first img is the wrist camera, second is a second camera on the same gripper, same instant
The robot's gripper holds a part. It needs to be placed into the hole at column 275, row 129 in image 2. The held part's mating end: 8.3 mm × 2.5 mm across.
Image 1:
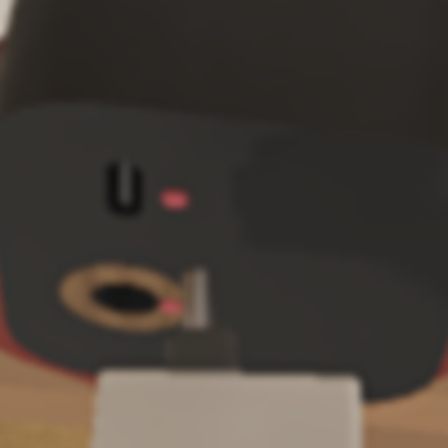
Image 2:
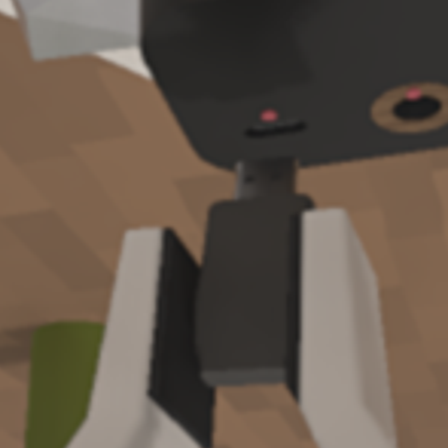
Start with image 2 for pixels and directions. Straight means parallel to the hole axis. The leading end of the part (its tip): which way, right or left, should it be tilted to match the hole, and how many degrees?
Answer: Left, 7°
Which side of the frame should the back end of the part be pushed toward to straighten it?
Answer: Right
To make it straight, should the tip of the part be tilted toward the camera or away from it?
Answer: The tip should be tilted 8° toward the camera.
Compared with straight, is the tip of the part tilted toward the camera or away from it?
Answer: The tip is tilted 8° away from the camera.
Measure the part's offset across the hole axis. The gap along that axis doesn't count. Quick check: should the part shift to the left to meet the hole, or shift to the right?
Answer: It should shift to the right.
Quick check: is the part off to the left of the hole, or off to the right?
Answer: It's off to the left.
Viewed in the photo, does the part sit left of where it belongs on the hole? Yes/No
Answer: Yes
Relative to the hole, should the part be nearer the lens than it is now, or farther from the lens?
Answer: Farther
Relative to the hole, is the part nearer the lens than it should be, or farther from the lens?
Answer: Nearer
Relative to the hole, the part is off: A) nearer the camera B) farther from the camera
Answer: A
